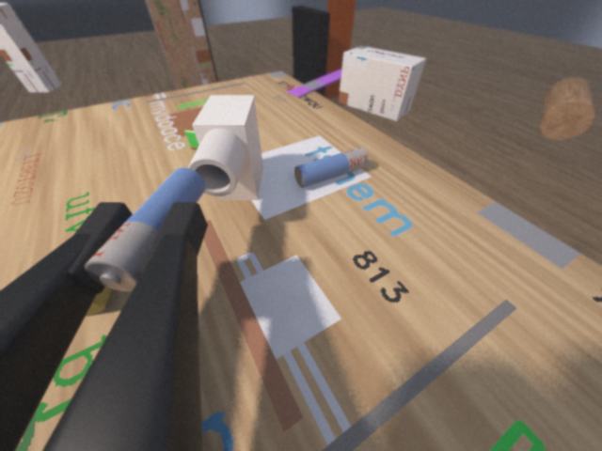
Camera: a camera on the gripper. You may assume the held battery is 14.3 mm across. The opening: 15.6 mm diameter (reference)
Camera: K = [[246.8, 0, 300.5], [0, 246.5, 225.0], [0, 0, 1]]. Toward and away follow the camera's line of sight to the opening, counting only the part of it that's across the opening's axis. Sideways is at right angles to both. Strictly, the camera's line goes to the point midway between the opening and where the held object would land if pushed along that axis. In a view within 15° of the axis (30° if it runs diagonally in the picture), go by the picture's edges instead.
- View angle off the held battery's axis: 43°
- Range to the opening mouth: 11.9 cm
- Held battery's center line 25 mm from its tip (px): (159, 219)

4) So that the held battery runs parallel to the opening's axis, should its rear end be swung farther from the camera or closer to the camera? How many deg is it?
2° farther

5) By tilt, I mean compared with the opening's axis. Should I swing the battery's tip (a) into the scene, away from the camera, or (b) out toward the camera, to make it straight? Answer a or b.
b
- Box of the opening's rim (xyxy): [194, 164, 230, 192]
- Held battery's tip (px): (189, 181)

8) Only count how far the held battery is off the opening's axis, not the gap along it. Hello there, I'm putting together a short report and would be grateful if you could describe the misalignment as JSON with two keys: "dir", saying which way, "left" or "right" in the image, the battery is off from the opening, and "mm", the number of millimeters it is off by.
{"dir": "left", "mm": 8}
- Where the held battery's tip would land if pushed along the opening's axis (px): (192, 175)

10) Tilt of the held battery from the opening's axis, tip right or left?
Right

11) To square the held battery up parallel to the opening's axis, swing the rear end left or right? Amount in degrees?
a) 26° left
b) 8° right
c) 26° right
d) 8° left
b
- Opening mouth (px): (212, 179)
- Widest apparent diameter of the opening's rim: 38 px
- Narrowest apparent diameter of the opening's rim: 26 px
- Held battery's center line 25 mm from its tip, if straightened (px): (168, 225)
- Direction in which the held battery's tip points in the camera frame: [0.10, -0.67, 0.74]
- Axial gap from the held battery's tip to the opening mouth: 4 mm
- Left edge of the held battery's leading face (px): (173, 173)
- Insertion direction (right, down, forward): [0.00, -0.74, 0.67]
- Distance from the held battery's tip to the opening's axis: 8 mm
